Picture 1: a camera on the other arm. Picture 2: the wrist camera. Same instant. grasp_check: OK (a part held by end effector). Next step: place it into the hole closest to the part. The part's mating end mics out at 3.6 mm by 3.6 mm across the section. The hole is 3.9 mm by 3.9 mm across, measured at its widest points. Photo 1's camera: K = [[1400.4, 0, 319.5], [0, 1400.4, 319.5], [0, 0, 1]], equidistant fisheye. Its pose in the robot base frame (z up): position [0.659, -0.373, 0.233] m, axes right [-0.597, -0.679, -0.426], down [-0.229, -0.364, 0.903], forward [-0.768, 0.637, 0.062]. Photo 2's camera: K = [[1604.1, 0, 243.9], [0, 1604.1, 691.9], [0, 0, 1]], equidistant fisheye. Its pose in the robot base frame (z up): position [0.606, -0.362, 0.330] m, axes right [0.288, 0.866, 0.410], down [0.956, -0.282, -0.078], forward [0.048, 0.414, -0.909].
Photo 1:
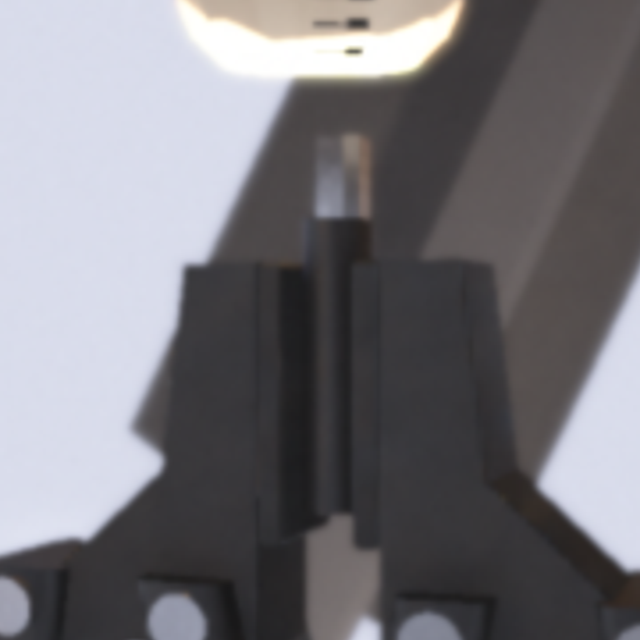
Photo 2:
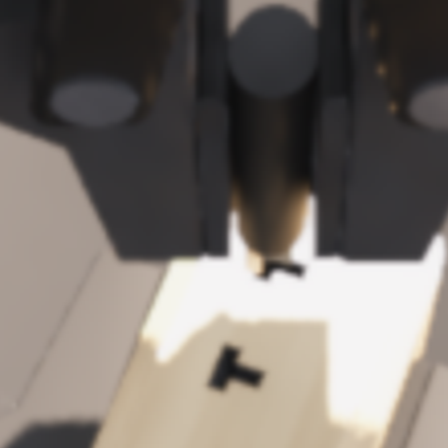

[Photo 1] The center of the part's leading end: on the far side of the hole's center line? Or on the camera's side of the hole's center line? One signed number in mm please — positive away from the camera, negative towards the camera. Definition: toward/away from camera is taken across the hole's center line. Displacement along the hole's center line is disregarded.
-2.7
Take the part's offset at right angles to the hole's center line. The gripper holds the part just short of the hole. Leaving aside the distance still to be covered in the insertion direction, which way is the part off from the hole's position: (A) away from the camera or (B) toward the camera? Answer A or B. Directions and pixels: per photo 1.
B
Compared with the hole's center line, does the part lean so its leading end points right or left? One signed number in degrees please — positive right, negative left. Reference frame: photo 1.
0
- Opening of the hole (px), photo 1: (339,51)
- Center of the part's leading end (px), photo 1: (341,137)
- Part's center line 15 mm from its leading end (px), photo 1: (340,335)
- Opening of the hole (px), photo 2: (283,265)
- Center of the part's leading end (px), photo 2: (270,253)
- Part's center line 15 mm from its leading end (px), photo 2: (272,156)
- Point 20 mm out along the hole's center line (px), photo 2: (286,140)
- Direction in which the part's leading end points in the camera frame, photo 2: [0.01, 0.18, 0.98]
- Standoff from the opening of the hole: 7.2 mm
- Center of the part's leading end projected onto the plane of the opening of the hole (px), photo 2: (270,293)
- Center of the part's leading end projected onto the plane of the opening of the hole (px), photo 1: (341,44)
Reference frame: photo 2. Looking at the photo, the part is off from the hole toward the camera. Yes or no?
Yes
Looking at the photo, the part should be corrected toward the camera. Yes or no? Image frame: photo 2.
No
